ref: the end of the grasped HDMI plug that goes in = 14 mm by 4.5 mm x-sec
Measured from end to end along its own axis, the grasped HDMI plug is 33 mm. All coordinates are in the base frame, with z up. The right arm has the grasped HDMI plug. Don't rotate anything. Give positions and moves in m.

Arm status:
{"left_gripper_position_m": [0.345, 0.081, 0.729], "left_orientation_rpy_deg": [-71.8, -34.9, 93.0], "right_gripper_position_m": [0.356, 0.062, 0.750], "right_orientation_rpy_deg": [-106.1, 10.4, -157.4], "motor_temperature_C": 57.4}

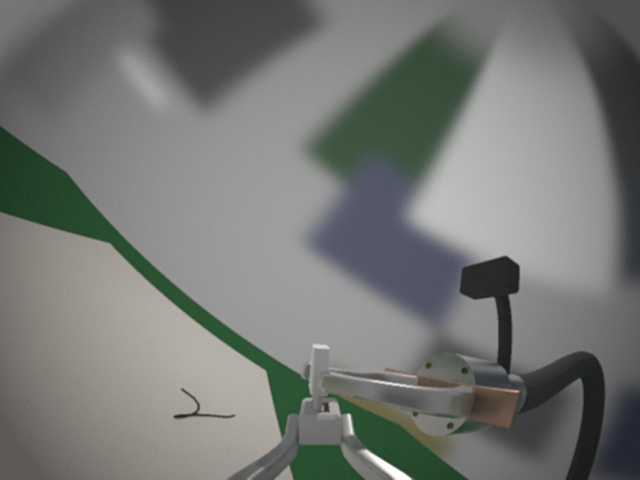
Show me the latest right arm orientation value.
[-106.1, 10.4, -157.4]
